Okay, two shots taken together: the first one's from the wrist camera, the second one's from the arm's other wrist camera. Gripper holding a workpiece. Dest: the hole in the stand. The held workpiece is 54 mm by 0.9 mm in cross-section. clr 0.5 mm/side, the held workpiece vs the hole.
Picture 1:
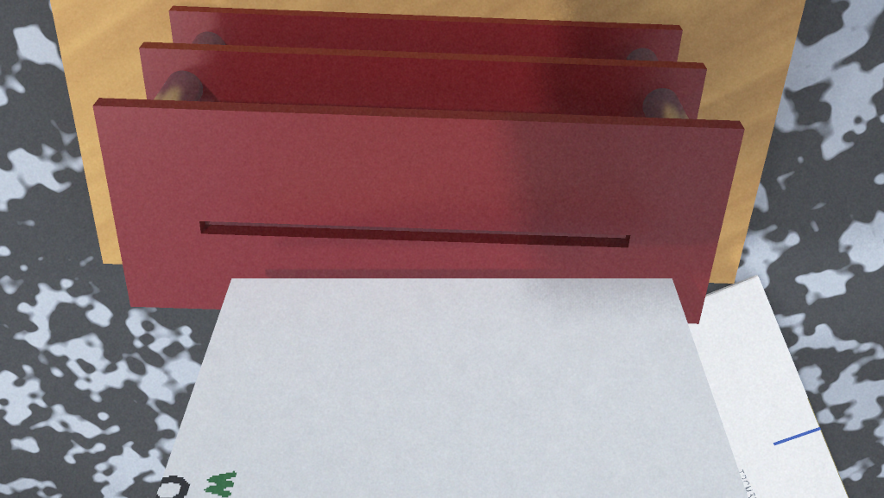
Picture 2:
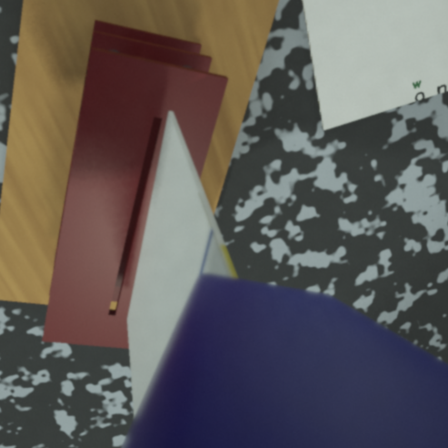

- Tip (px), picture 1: [451, 280]
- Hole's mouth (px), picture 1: [415, 234]
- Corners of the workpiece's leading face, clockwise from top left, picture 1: [243, 277], [660, 277], [659, 283], [244, 283]
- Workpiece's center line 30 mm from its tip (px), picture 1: [451, 463]
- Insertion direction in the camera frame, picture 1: [0.00, -0.54, 0.84]
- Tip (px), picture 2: [147, 224]
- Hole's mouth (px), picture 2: [132, 225]
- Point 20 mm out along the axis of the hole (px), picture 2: [137, 276]
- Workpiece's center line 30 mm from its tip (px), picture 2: [162, 315]
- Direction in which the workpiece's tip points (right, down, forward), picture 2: [-0.15, -0.44, 0.89]
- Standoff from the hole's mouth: 6.9 mm
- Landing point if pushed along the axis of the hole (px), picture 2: [145, 209]
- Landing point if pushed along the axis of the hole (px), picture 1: [451, 249]
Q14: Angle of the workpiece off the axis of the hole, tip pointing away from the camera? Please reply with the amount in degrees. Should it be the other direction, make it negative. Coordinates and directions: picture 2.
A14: 0
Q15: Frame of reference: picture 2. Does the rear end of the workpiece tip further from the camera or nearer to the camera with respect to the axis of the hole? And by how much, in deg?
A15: 0°
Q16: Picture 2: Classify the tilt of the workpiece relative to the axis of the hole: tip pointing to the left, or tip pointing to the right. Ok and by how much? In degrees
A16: Left, 1°
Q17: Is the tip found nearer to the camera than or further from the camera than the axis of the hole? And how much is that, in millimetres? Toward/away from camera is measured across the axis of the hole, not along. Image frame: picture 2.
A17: Nearer, 3.8 mm
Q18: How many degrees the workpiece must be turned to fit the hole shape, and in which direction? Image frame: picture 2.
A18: 2° clockwise
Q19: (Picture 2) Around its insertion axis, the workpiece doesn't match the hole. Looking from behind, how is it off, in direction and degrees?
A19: Counter-clockwise by 2°
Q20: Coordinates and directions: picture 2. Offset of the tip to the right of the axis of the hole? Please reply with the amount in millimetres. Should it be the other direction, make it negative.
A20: 3.4
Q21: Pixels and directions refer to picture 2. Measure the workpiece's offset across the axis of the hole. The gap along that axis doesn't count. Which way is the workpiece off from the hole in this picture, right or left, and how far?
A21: Right, 3.4 mm
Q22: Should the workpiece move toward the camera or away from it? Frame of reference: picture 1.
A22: toward
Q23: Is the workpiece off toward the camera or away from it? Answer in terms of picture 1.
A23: away
